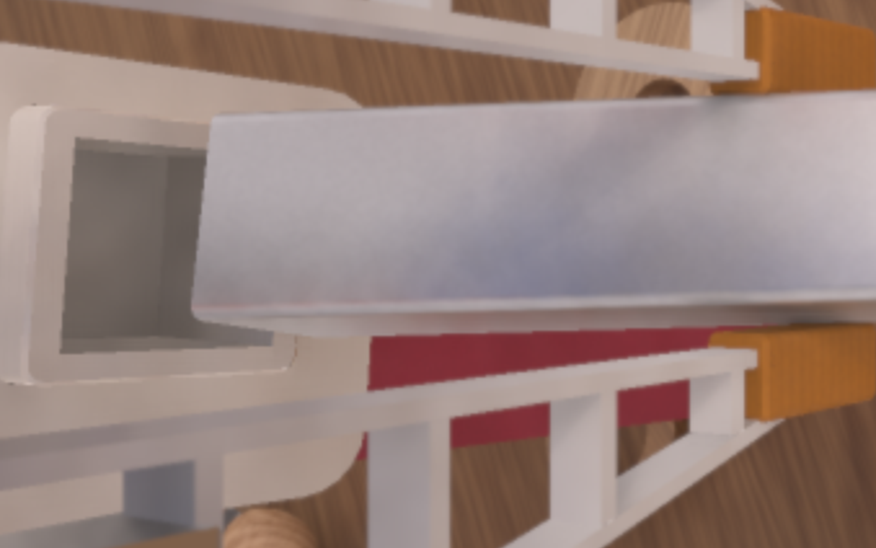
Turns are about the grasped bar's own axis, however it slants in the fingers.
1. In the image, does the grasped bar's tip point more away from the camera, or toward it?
away
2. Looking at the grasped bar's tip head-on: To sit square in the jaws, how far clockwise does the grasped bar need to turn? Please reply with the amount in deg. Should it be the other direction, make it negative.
+10
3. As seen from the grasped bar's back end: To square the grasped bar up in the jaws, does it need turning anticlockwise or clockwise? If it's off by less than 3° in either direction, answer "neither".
anticlockwise
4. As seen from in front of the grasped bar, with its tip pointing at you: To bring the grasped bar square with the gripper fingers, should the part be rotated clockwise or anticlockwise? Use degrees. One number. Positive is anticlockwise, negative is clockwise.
-10
